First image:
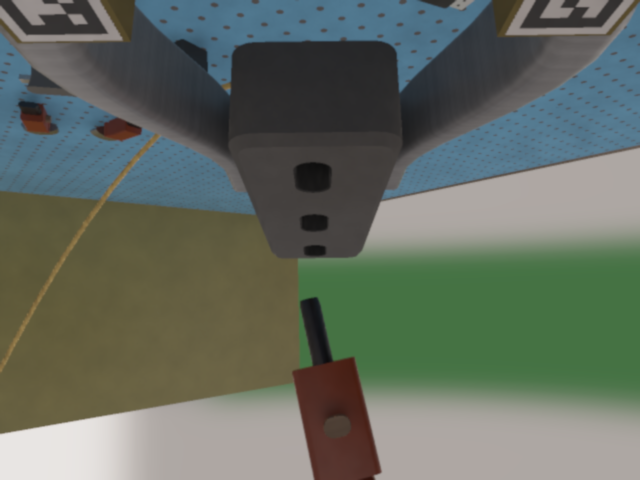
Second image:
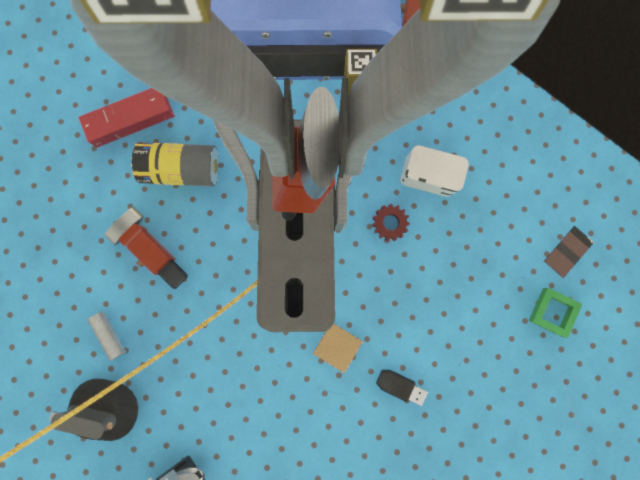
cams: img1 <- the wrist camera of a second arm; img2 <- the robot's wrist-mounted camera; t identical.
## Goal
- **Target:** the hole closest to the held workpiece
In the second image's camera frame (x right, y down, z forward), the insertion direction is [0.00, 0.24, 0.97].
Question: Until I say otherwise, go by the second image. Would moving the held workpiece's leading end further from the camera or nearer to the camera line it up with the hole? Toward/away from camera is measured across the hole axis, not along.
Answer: Nearer
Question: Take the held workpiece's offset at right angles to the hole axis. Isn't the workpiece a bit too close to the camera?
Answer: No
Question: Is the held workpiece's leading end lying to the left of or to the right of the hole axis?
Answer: Left
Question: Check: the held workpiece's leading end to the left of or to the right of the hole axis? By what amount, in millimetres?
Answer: Left, 1.6 mm
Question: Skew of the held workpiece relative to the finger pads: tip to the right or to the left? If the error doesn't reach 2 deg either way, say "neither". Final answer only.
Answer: Left
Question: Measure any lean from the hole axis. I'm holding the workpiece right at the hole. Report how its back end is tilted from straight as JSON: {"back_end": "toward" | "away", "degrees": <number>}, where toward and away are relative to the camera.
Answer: {"back_end": "toward", "degrees": 3}
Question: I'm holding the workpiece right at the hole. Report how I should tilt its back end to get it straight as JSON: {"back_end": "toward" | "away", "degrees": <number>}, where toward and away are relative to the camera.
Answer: {"back_end": "away", "degrees": 3}
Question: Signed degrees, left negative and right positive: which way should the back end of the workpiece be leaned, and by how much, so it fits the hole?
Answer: -12°
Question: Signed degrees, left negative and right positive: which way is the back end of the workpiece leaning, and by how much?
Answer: +12°
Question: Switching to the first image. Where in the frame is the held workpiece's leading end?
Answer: [309, 301]
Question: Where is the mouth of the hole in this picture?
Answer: [314, 223]
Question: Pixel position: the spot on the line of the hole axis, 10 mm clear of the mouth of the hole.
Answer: [314, 253]
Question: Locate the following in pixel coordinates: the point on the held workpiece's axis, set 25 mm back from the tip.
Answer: [327, 384]
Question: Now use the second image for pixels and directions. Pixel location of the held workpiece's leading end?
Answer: [287, 203]
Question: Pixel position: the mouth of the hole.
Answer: [294, 222]
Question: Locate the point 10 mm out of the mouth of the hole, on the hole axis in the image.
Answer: [293, 216]
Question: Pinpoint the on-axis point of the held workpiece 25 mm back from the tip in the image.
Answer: [296, 185]
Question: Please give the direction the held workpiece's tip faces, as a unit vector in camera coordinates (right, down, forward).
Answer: [-0.21, 0.22, 0.95]
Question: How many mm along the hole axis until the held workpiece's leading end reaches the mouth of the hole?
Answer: 25.1 mm
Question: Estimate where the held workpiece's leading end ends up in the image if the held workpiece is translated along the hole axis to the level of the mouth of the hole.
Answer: [290, 219]
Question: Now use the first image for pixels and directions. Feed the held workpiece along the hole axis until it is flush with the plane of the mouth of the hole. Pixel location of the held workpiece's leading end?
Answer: [308, 222]
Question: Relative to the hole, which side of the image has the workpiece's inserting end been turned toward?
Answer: Left
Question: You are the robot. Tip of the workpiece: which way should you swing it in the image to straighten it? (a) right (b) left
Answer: a
